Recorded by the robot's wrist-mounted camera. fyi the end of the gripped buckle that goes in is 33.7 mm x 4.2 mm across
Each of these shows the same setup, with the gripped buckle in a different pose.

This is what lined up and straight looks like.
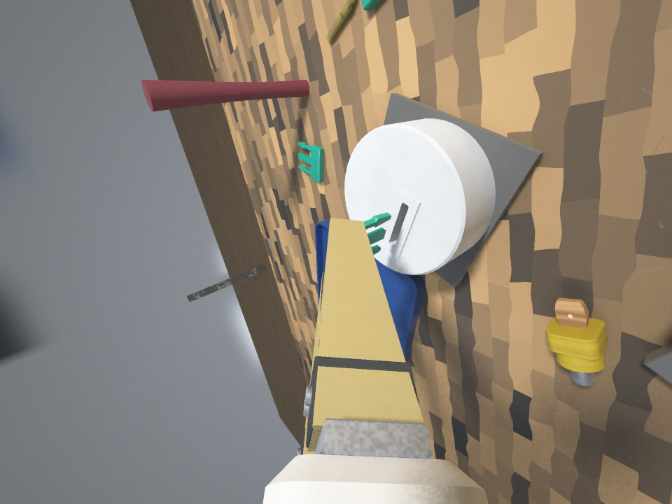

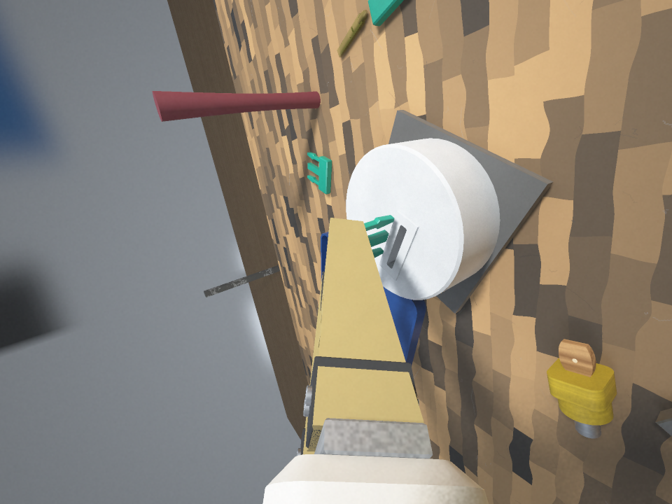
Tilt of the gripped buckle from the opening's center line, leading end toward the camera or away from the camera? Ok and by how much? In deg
0°
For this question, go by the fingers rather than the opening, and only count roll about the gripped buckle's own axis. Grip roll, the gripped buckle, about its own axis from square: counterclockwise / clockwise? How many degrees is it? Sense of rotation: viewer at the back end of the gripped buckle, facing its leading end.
0°
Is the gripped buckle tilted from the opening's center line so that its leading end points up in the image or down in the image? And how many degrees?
0°
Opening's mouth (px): (396, 248)
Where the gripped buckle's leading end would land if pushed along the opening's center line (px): (391, 233)

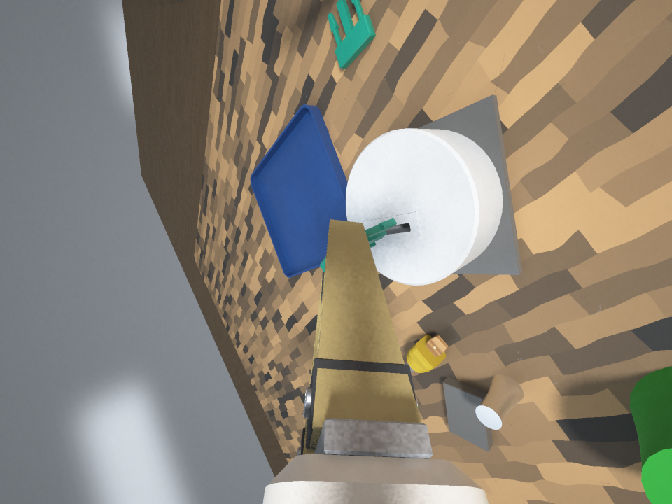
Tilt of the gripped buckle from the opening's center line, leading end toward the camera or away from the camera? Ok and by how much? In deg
7° toward
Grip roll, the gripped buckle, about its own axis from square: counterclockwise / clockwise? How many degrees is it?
22° clockwise
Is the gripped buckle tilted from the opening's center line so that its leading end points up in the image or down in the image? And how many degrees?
4° up
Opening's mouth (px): (388, 230)
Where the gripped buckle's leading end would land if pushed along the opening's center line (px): (393, 229)

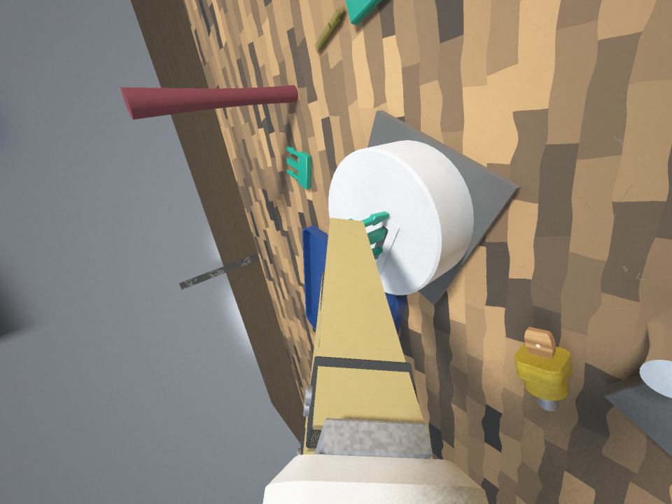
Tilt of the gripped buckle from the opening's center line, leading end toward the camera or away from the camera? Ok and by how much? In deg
0°
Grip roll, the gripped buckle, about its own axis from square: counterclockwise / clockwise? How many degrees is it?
8° counterclockwise
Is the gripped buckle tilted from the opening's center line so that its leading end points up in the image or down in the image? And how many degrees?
0°
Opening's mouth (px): (378, 247)
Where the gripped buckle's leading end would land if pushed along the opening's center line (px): (383, 232)
